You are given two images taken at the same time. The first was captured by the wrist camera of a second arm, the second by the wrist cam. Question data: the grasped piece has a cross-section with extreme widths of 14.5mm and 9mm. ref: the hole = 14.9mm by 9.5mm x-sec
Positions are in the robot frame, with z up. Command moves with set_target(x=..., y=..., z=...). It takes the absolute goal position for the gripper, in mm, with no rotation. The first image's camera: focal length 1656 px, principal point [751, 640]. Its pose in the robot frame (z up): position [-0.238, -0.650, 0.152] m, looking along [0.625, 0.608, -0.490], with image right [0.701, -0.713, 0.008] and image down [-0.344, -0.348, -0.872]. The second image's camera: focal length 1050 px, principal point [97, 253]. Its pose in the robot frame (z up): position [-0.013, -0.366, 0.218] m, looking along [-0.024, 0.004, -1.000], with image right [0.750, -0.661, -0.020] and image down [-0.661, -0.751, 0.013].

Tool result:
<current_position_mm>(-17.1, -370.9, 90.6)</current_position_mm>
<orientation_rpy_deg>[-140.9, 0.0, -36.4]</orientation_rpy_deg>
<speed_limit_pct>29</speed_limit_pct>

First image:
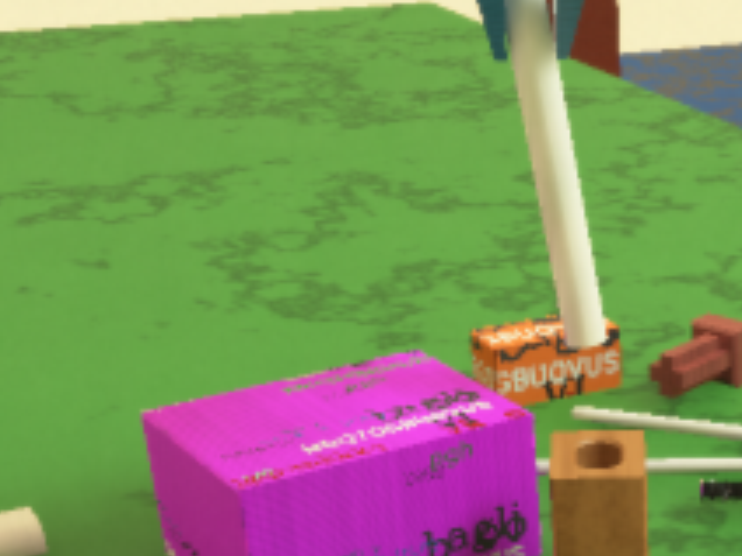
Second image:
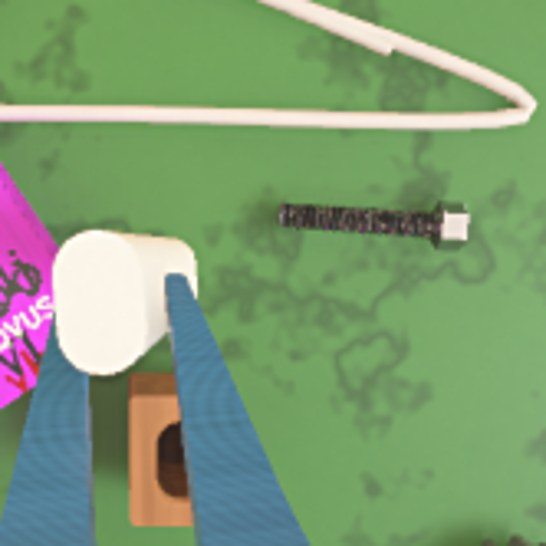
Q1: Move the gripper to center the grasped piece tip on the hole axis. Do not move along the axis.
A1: set_target(x=-38.6, y=-399.2, z=90.6)
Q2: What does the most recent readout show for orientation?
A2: [-140.9, 0.0, -36.4]
